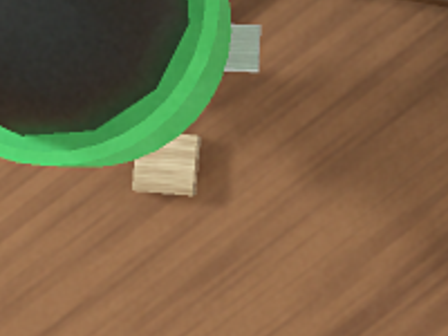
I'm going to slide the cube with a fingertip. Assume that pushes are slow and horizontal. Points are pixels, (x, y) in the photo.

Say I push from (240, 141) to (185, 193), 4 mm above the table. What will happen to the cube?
It slides, and turns clockwise by about 20° (seen from above).
